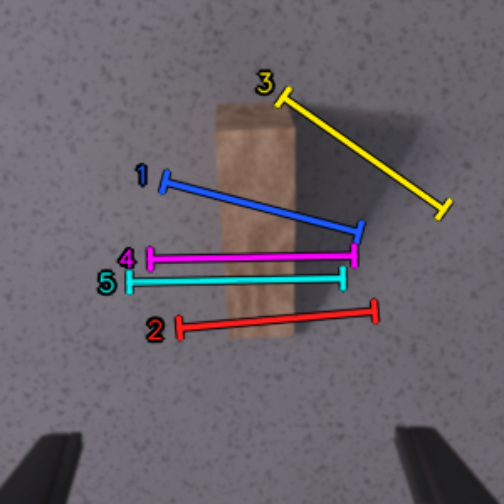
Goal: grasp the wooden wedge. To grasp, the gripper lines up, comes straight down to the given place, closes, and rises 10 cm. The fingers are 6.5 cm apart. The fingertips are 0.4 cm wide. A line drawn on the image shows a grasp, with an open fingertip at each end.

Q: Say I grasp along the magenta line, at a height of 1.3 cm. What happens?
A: It's held firmly, and lifts cleanly.
